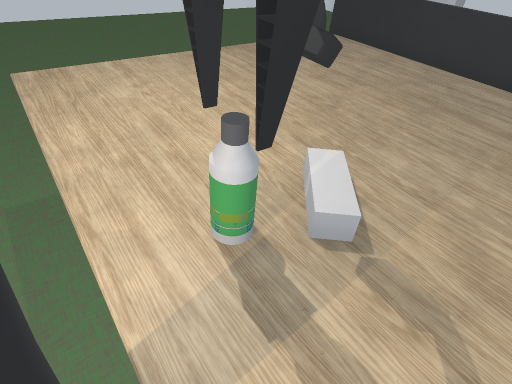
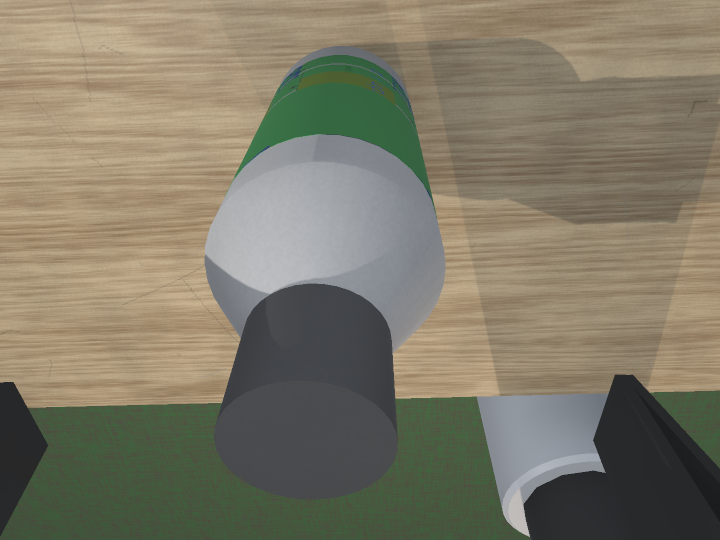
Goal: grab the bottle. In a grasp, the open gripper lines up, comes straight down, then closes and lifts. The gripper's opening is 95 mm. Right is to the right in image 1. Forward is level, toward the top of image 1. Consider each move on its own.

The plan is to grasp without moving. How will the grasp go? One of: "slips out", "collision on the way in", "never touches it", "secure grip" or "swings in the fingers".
secure grip

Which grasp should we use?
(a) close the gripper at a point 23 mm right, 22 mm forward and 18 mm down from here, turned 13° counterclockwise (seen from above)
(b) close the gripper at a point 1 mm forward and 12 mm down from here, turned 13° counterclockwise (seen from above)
(b)

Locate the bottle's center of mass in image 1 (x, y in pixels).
(233, 189)

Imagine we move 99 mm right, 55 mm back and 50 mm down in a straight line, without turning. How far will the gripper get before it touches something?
About 42 mm

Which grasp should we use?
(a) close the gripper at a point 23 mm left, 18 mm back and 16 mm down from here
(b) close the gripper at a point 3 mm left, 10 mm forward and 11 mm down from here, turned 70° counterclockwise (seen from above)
(b)

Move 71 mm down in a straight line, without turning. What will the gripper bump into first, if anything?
Nothing

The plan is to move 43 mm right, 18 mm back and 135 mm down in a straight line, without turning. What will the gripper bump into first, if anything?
The bottle
